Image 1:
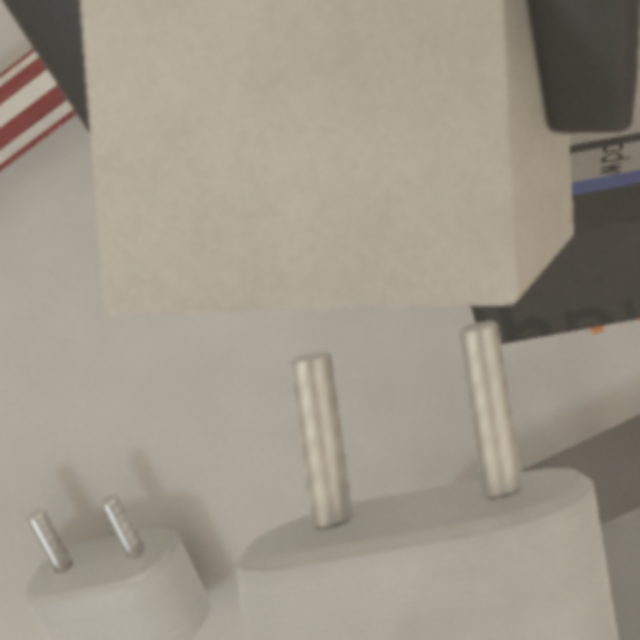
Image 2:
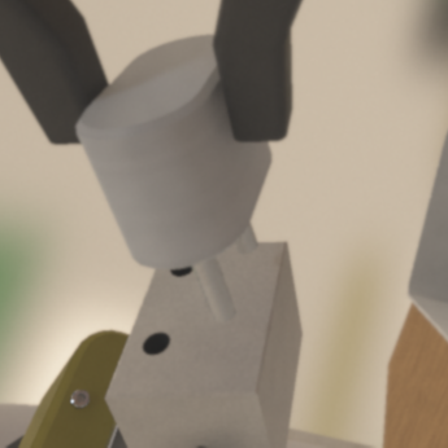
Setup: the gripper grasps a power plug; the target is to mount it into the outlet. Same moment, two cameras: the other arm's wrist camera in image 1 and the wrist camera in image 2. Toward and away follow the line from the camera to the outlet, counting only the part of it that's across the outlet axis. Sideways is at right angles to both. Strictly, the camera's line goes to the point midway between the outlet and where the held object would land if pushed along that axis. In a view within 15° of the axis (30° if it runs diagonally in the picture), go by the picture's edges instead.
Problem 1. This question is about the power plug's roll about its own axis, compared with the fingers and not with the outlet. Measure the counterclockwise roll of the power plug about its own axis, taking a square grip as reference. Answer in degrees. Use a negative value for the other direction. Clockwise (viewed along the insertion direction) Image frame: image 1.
-0.7
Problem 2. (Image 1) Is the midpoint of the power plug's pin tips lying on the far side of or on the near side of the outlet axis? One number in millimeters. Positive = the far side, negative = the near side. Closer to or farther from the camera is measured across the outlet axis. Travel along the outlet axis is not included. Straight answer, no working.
15
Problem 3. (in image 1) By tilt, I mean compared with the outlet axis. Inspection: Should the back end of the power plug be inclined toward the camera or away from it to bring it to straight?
The back end should be inclined 11.5° away from the camera.
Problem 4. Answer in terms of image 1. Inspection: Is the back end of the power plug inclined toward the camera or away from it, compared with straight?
The back end is inclined 11.5° toward the camera.
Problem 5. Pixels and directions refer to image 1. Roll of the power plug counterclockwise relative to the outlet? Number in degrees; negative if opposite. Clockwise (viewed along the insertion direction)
0.0
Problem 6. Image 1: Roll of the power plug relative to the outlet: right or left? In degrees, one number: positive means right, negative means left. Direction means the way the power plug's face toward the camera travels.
0.0
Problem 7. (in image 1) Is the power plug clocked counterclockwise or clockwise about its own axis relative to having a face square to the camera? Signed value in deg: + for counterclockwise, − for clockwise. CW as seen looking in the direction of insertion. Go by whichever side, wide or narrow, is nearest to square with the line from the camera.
21.0
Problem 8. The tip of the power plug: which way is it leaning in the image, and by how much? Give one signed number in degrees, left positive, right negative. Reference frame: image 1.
4.6°
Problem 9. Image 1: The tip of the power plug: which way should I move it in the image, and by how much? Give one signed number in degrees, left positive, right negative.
-4.6°
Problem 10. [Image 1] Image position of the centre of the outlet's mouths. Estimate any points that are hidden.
(354, 293)
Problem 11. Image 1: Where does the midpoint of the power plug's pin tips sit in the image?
(393, 339)
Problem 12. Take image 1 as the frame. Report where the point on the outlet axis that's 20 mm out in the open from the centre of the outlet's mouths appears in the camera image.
(366, 495)
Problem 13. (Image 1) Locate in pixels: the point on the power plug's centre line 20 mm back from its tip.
(420, 522)
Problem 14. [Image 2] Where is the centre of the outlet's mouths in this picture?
(170, 303)
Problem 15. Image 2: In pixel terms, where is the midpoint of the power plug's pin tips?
(237, 280)
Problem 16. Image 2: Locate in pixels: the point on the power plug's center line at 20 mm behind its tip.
(206, 196)
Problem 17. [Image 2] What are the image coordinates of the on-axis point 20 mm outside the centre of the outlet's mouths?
(147, 234)
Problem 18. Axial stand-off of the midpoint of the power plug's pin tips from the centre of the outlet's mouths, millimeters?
9 mm
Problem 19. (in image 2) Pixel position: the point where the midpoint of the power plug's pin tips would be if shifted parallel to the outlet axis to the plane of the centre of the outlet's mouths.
(245, 311)
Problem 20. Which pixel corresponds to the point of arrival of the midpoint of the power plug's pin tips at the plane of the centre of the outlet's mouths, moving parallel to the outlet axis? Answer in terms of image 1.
(388, 255)
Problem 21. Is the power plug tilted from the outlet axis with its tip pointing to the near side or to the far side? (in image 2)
near side
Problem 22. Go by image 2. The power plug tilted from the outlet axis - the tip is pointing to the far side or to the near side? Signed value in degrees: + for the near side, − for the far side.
11.5
